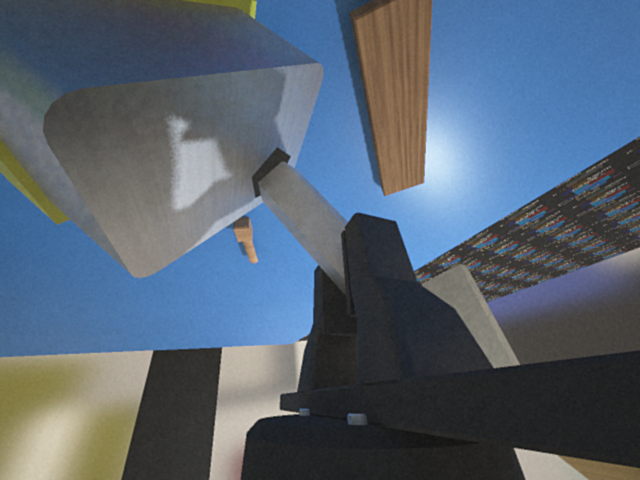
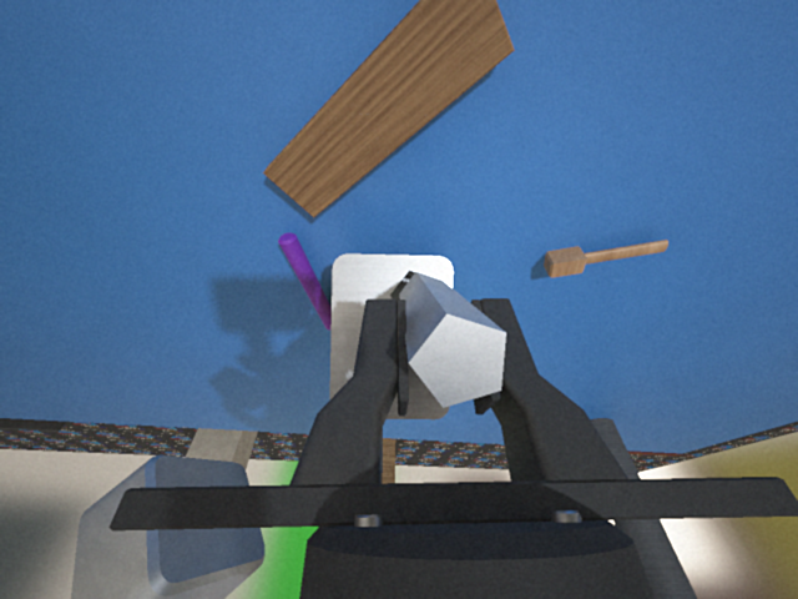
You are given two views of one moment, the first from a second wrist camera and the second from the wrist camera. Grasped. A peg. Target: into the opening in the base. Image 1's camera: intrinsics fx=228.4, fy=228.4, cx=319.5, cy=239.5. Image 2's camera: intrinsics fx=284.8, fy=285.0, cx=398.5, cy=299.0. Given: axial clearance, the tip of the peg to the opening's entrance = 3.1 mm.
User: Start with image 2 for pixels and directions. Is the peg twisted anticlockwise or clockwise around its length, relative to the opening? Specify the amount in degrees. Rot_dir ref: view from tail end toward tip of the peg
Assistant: Anticlockwise, 1 degree
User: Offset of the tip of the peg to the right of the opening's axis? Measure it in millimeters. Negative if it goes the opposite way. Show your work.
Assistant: Tip at (423, 294), opening at (416, 295)
Gap along the axis ≈ 3.1 mm
Pushed straight in, it lands at (422, 294)
Its miss has a component of 5.5 px to the right
Scale that way ≈ 2.22 px/mm
Offset = 5.5 / 2.22 = 2.5 mm
=> 2.5
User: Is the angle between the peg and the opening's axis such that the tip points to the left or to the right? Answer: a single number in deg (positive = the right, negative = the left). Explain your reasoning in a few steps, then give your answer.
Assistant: Tip at (423, 294)
50 mm back along its center line: (443, 329)
If it were straight, that would be at (443, 291)
The difference has a component of 0.7 px to the right
At about 3.75 px/mm, that's 0.7 / 3.75 = 0.2 mm
Its tail end leans asin(0.2 / 50) = 0° that way
=> 0
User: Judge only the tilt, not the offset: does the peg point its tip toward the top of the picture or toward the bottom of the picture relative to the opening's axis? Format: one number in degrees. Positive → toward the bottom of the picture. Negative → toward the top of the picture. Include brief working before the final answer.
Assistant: Tip at (423, 294)
50 mm back along its center line: (443, 329)
If it were straight, that would be at (443, 291)
The difference has a component of 39.0 px toward the bottom of the picture
At about 3.76 px/mm, that's 39.0 / 3.76 = 10.4 mm
Its tail end leans asin(10.4 / 50) = 12° that way, so its tip points toward the top of the picture
=> -12
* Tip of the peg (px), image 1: (277, 181)
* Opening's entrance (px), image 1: (271, 173)
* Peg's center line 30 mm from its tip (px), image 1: (325, 234)
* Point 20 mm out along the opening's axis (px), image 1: (310, 203)
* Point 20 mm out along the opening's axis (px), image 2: (421, 295)
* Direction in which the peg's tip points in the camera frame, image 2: [-0.02, -0.21, 0.98]
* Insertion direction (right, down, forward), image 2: [-0.02, 0.00, 1.00]
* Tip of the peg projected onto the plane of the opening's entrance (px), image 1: (271, 177)
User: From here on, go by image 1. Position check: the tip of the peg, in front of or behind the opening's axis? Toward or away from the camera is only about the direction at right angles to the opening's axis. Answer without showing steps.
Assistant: Behind
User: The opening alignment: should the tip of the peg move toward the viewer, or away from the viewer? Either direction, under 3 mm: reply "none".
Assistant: none
